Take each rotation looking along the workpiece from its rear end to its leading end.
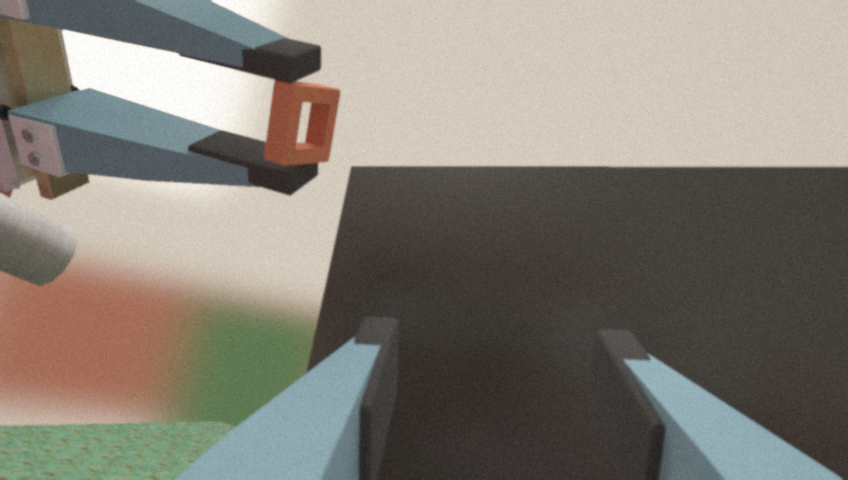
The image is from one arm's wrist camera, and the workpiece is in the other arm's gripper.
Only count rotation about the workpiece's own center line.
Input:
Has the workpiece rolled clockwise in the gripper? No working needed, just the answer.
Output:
no
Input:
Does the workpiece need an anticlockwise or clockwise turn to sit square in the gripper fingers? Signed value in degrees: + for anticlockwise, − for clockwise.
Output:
-15
